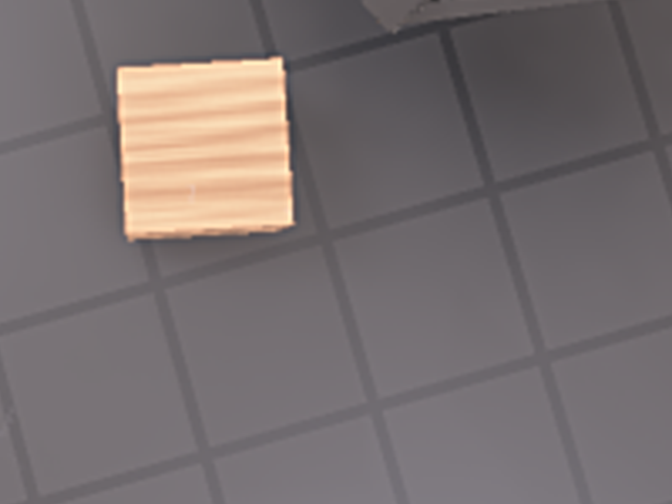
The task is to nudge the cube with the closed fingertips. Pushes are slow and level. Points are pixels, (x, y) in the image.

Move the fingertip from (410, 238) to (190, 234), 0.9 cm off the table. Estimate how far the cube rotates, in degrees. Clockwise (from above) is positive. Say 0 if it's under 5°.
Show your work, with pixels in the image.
In the image, it goes mostly left.
The center of mass is at (200, 154).
The push's line passes below the center of mass.
Pushing left, below the center of mass, turns it clockwise.
Answer: 36
